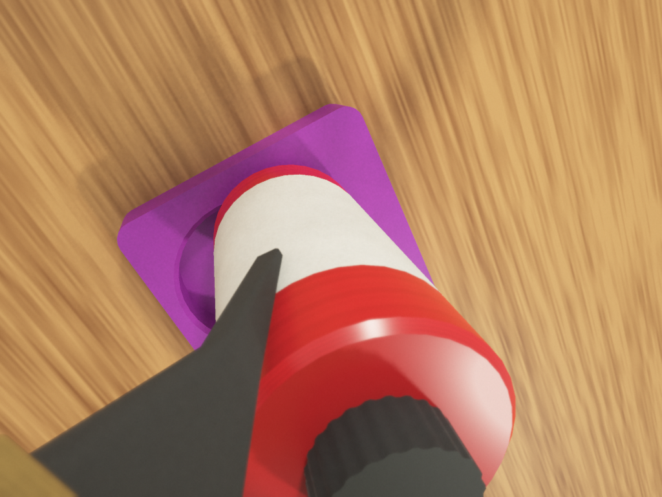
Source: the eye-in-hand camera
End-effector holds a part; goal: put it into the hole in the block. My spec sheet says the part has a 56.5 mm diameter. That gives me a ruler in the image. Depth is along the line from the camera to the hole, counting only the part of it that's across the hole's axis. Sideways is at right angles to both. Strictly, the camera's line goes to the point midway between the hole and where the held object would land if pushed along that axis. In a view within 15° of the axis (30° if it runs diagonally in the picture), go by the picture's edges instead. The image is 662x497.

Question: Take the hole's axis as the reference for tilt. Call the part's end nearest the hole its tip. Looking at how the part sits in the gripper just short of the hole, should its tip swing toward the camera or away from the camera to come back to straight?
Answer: Its tip should swing 2° away from the camera.
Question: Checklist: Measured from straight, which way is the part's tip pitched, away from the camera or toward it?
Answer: The tip is pitched 2° toward the camera.
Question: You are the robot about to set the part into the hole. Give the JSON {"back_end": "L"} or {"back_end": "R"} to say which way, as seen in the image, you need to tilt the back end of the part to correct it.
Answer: {"back_end": "R"}
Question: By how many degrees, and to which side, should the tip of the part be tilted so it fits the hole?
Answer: 4° to the left
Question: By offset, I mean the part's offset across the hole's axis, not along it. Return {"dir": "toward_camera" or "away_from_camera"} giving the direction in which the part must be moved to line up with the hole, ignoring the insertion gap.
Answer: {"dir": "away_from_camera"}
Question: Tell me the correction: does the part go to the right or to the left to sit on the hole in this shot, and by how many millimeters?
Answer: To the left, 18 millimeters
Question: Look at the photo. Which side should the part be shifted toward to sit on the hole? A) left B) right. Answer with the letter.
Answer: A
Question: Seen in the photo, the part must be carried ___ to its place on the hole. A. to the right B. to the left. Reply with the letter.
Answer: B
